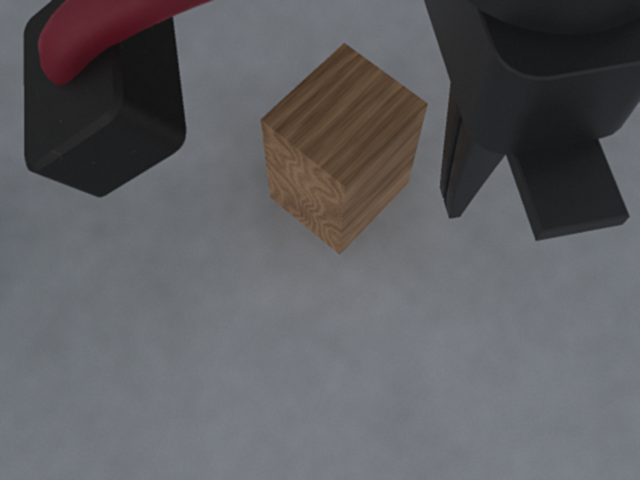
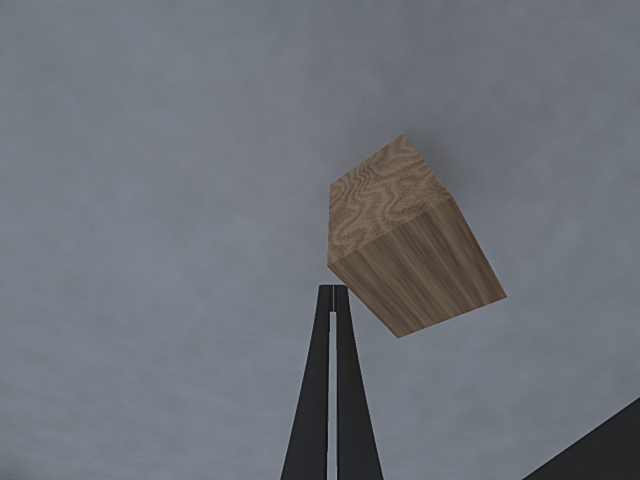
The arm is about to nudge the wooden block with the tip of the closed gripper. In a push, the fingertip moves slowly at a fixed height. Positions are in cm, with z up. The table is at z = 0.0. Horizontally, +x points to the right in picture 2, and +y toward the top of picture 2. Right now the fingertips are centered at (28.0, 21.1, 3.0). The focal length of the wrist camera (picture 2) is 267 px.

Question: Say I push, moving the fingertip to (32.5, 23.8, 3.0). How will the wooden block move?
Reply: It slides, and turns counterclockwise by about 50° (seen from above).
